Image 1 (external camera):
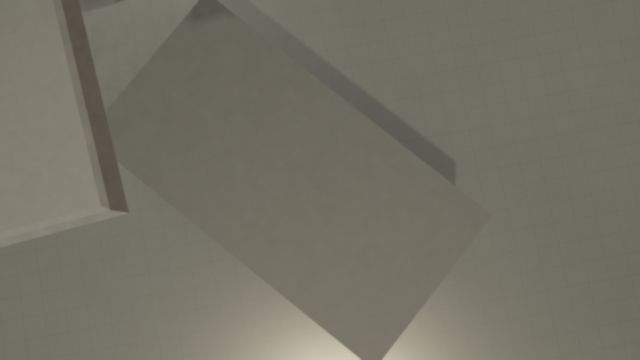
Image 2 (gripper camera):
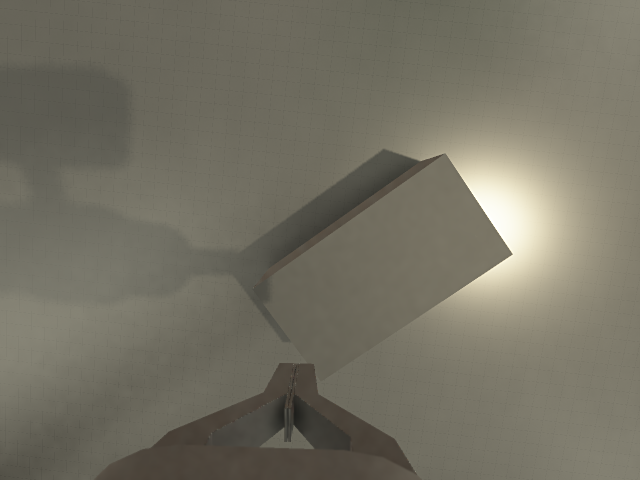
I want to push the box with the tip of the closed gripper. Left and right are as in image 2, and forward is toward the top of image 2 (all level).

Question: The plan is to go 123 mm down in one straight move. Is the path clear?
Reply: No.
